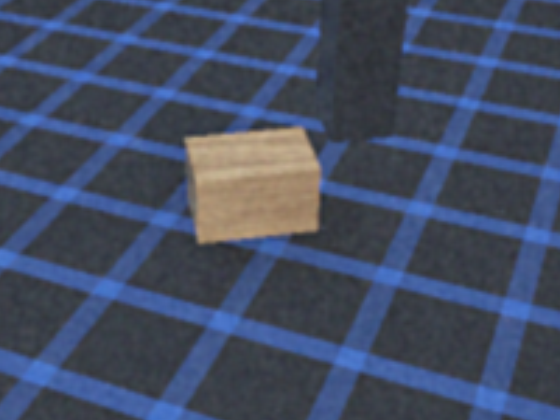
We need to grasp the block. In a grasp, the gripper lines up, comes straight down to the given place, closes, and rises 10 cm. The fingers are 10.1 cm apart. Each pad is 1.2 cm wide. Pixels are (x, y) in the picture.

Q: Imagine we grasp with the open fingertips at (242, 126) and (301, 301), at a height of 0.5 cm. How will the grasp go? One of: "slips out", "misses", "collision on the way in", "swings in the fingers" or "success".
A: success
